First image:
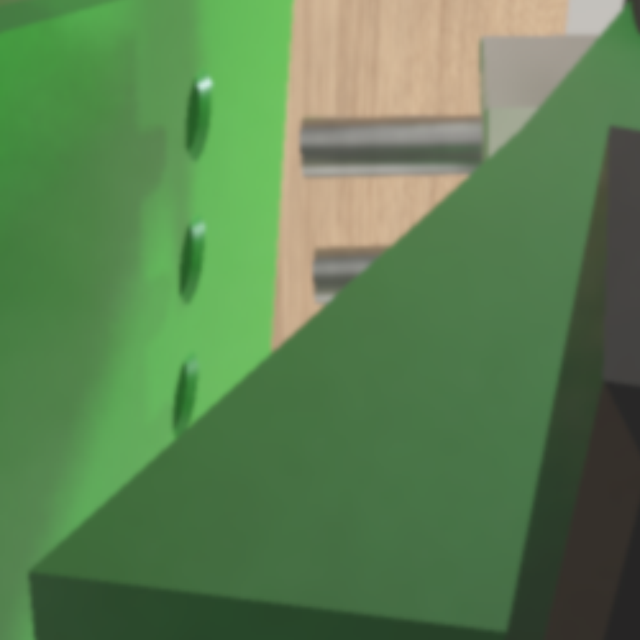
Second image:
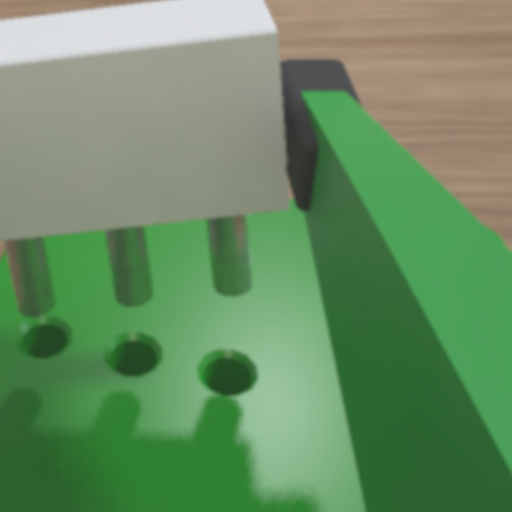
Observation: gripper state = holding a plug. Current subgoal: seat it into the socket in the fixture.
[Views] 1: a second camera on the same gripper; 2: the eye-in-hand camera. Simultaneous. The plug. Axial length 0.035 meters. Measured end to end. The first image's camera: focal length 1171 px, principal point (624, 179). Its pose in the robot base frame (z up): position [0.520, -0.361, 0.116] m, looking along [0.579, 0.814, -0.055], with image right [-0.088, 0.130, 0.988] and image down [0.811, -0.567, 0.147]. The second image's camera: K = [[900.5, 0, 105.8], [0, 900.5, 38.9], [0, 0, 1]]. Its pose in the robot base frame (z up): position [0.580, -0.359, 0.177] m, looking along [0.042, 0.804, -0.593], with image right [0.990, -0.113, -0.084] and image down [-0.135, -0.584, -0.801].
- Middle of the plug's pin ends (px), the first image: (316, 275)
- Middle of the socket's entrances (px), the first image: (192, 259)
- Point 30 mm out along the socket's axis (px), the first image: (559, 295)
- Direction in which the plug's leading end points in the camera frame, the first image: [-0.99, 0.02, -0.14]
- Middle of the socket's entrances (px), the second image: (133, 353)
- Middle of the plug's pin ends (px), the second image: (134, 294)
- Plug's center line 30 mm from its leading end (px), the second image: (100, 70)
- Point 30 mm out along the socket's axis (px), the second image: (126, 157)
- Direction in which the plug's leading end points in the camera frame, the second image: [0.13, 0.92, 0.37]
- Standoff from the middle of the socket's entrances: 10 mm
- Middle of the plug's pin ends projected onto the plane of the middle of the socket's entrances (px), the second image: (136, 354)
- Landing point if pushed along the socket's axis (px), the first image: (192, 263)

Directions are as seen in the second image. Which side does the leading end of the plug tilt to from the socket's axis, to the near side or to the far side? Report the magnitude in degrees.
Near side, 5.6°

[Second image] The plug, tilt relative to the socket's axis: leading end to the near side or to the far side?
Near side

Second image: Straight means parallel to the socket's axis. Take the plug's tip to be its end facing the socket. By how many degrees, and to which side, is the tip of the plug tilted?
5.4° to the right

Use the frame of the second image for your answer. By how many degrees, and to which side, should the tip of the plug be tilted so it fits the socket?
5.4° to the left

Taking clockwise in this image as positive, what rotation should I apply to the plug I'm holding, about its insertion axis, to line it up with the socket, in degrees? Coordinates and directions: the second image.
+16.1°

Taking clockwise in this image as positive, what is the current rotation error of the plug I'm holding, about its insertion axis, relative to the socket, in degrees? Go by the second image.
-16.1°

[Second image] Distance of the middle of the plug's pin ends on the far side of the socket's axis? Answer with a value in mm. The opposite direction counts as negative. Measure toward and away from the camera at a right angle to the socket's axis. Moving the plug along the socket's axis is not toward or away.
0

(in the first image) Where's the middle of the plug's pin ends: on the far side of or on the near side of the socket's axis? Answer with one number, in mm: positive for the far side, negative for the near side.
0
